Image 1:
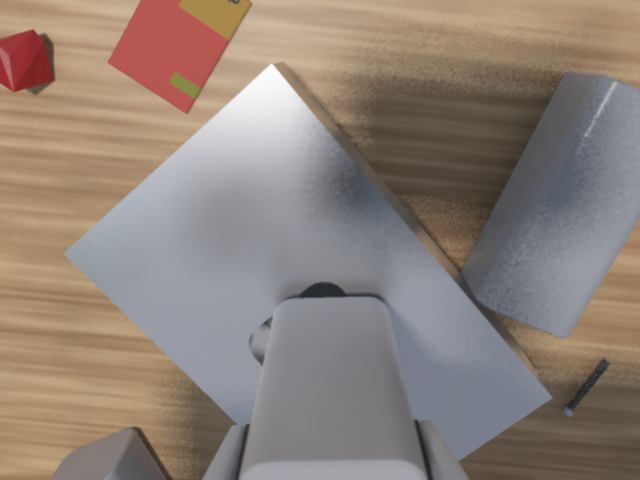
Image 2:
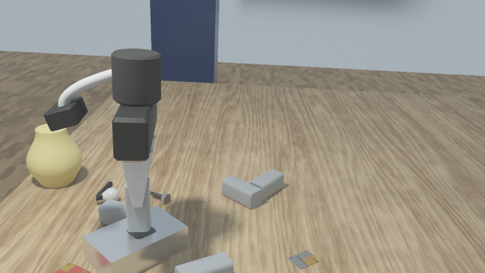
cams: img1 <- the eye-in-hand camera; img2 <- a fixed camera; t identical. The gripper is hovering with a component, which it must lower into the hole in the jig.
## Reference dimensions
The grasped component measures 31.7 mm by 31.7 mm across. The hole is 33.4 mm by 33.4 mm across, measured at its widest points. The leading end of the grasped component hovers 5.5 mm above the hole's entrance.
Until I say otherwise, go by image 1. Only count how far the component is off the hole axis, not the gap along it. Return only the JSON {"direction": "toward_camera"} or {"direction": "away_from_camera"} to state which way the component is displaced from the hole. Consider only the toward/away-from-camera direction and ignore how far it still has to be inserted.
{"direction": "toward_camera"}
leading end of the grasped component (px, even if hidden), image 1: (331,349)
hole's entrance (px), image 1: (320,348)
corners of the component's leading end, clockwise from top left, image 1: (275,300), (386,297), (386,395), (280,398)
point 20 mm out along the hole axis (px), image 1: (318,384)
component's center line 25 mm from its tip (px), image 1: (332,397)
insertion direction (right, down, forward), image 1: [0.02, -0.30, 0.96]
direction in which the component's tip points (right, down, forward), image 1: [0.01, -0.29, 0.96]
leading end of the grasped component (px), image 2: (139,226)
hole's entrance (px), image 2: (141,230)
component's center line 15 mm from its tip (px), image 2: (139,217)
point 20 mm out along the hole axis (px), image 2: (140,218)
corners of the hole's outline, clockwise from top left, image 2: (124,229), (144,221), (157,231), (137,240)
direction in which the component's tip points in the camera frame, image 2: [-0.04, 0.93, 0.37]
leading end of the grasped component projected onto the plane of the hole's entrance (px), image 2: (139,229)
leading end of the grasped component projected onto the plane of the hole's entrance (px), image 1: (331,340)
